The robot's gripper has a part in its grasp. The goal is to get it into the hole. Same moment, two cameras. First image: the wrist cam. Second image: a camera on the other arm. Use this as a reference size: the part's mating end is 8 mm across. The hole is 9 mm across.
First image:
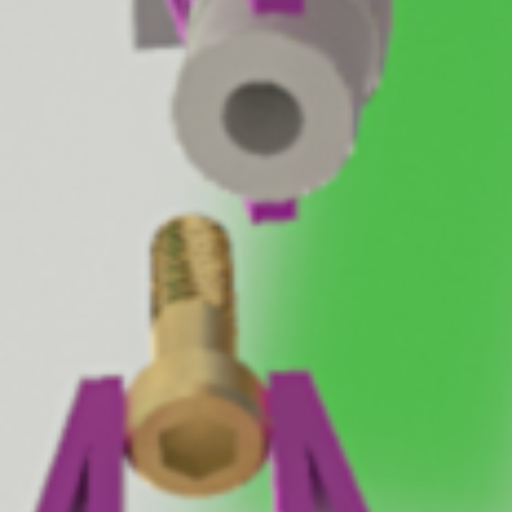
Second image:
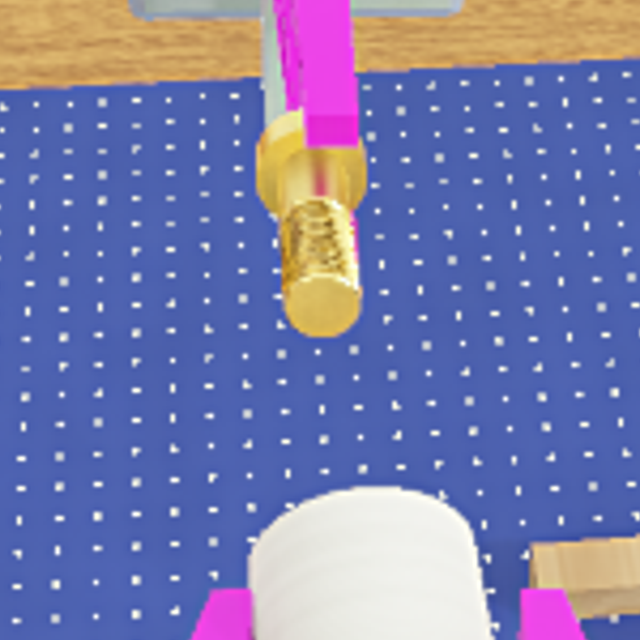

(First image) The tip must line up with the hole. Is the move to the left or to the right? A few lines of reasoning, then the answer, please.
Tip at (190, 246), hole at (262, 118)
Gap along the axis ≈ 29.6 mm
Pushed straight in, it lands at (237, 112)
Its miss has a component of 26.4 px to the left
Scale that way ≈ 9.18 px/mm
Offset = 26.4 / 9.18 = 2.9 mm
Answer: right
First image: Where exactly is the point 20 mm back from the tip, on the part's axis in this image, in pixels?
(195, 371)
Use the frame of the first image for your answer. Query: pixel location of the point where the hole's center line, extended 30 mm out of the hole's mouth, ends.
(219, 256)
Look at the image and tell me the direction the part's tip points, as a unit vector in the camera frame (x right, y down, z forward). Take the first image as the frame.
[-0.04, -0.60, 0.80]
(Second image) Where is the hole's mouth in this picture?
(361, 557)
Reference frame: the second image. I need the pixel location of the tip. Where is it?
(322, 307)
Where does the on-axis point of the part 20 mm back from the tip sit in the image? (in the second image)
(314, 203)
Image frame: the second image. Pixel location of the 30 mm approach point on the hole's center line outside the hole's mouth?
(328, 324)
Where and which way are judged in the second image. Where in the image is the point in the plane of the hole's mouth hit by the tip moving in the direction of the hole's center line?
(355, 539)
